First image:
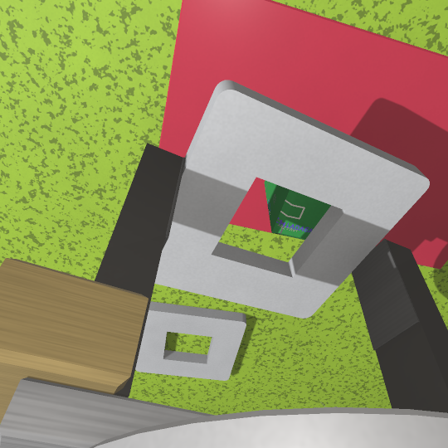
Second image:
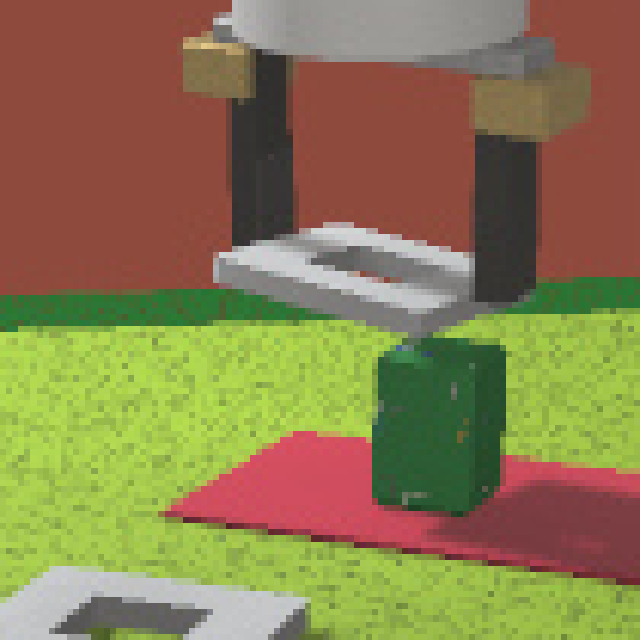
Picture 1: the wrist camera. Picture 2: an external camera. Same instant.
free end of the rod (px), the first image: (322, 214)
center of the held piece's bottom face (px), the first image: (272, 218)
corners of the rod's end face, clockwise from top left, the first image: (303, 178), (368, 194), (339, 245), (279, 233)
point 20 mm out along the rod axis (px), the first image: (337, 255)
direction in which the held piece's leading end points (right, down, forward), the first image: [-0.10, -0.62, 0.78]
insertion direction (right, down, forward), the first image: [0.00, -0.59, 0.81]
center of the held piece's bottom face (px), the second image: (374, 290)
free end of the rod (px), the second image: (442, 346)
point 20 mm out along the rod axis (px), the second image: (445, 265)
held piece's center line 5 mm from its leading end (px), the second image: (376, 270)
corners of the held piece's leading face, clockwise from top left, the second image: (207, 281), (335, 246), (536, 298), (417, 339)
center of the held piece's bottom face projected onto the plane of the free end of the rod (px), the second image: (372, 337)
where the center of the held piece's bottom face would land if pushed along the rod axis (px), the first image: (268, 196)
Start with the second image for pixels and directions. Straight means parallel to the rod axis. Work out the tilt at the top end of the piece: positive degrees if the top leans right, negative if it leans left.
+5°
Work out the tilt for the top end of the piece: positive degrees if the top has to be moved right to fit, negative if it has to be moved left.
-5°
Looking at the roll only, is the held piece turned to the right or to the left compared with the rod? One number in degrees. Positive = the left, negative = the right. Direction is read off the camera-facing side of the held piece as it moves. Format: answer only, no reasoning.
11
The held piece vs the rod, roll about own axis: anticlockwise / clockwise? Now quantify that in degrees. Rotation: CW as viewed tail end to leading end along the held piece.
clockwise, 11°
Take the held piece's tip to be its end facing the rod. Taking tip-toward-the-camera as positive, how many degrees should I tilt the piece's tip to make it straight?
3 degrees
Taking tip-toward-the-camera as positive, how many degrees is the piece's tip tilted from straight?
-3 degrees
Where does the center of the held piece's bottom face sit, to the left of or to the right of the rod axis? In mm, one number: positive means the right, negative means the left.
-17.1
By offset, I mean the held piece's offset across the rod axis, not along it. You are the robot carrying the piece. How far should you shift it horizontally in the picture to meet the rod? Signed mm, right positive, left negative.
+17.1 mm
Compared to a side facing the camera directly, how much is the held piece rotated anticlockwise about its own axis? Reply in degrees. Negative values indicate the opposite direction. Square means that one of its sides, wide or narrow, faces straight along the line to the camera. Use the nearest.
-29
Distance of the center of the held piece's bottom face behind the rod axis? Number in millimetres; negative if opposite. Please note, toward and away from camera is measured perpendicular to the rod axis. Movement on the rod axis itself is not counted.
7.9
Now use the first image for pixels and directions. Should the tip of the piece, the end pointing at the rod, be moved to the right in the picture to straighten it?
Yes
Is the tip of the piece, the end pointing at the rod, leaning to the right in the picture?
No
